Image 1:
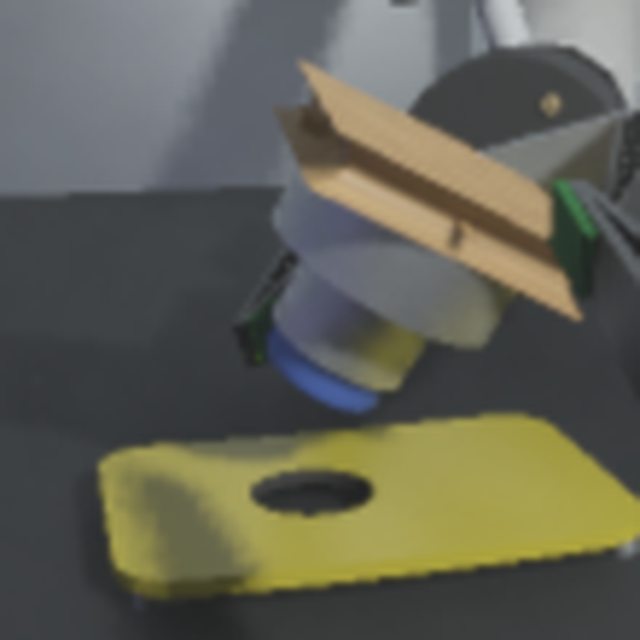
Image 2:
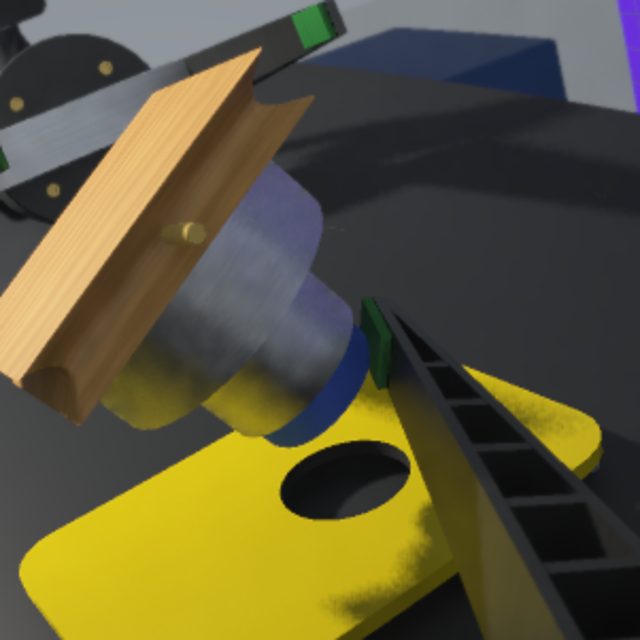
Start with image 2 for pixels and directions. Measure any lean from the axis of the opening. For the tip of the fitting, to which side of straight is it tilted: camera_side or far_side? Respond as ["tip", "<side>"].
["tip", "far_side"]
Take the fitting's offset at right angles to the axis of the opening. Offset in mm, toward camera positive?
5.2 mm
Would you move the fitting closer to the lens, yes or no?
No
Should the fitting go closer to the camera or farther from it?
Farther
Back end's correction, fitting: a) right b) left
a
